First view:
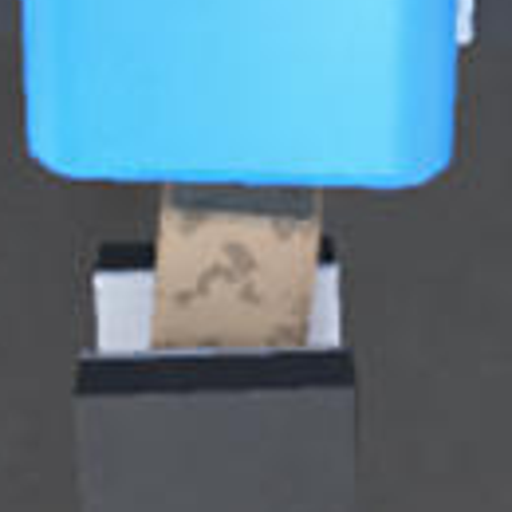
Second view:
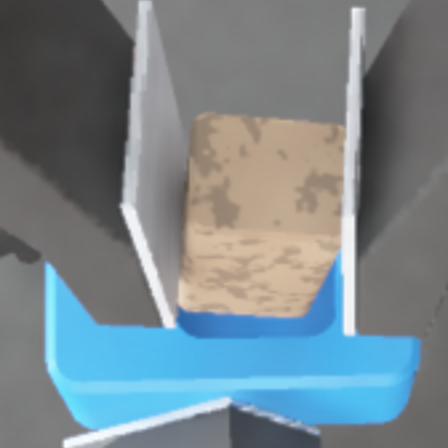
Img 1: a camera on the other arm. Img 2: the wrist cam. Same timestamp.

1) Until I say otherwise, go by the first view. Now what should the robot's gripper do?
Tilt the held block's back end 5.1 degrees right and 6.9 degrees toward the camera, pivoting on its tip. Turn it 3.1 degrees counterclockwise, as seen from its back end. Shift the held block 1.8 mm right. Then push it straight in.
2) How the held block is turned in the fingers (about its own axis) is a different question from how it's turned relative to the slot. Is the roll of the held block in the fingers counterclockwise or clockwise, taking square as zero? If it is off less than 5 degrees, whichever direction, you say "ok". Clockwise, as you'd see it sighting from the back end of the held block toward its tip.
ok
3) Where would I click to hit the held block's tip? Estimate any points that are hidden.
(244, 171)
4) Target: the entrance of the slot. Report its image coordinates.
(269, 77)
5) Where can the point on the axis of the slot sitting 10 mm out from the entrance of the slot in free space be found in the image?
(268, 207)
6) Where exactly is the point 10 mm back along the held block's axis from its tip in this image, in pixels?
(232, 290)
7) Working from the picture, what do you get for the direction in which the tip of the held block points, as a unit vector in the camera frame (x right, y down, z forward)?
[0.13, -0.85, -0.50]
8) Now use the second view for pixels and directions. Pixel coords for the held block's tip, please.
(244, 266)
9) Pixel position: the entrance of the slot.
(255, 274)
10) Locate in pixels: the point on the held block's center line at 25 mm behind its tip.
(266, 192)
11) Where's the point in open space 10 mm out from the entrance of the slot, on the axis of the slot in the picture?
(252, 241)
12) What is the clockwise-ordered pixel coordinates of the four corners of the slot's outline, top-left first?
(171, 213), (334, 209), (339, 336), (173, 340)
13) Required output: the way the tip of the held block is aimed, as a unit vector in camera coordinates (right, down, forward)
[-0.15, 0.08, 0.99]
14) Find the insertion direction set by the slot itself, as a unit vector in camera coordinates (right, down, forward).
[-0.04, 0.17, 0.98]
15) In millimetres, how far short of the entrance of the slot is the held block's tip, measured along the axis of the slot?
6.9 mm
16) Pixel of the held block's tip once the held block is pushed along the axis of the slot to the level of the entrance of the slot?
(246, 288)
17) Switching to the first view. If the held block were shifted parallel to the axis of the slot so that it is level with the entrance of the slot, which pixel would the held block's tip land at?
(244, 80)
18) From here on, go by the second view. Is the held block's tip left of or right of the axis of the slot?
Left
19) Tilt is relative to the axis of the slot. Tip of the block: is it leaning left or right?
Left.
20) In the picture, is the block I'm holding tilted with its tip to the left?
Yes
